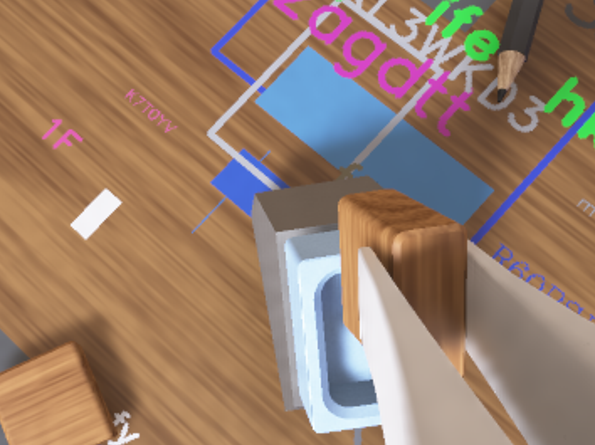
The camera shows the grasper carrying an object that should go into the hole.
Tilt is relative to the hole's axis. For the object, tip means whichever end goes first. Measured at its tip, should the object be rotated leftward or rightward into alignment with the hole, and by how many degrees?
Rightward, 4°

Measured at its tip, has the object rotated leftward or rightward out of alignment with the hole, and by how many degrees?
Leftward, 4°

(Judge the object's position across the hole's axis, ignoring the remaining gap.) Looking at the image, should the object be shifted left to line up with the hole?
No

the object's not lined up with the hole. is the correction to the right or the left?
to the right

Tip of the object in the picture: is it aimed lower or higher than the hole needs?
lower

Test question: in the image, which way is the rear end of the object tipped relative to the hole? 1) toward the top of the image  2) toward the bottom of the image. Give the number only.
1

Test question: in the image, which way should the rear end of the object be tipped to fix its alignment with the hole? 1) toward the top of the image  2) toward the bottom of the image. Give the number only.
2

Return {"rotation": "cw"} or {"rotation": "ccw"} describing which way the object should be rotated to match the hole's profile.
{"rotation": "ccw"}

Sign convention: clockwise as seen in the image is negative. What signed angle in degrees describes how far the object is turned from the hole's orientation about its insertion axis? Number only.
-2

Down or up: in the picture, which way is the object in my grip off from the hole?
up
